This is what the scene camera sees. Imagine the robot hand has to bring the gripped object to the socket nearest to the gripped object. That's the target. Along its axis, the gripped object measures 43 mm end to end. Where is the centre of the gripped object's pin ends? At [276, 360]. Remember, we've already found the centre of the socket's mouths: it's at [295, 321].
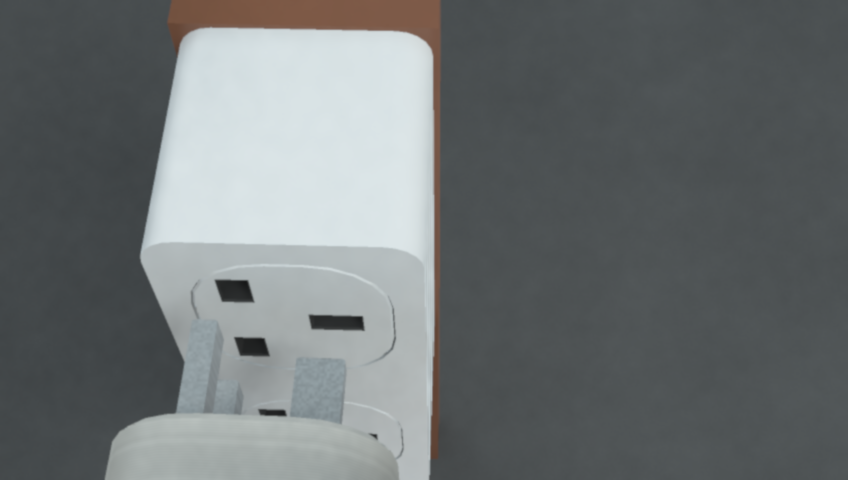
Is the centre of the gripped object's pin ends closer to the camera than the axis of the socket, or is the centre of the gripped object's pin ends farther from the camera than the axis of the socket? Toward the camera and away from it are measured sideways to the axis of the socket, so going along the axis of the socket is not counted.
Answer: closer
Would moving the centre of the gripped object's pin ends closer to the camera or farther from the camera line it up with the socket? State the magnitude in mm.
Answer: farther, 13.5 mm
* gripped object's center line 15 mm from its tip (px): [266, 445]
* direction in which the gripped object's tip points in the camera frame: [0.05, -0.85, 0.53]
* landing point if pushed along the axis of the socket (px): [285, 285]
